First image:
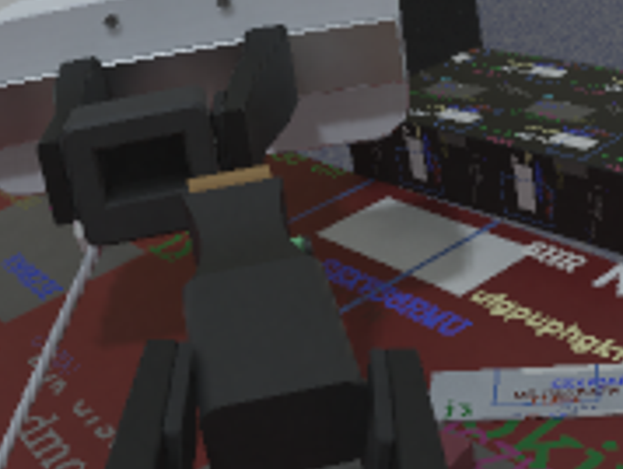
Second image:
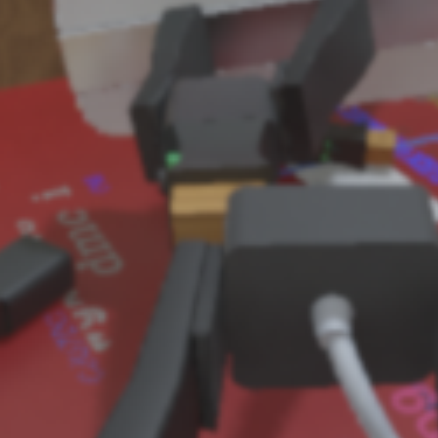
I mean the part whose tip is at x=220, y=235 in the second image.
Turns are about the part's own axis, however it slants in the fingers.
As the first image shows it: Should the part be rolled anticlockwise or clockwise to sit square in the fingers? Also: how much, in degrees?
9° clockwise

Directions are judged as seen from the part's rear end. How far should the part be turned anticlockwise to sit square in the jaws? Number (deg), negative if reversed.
-9
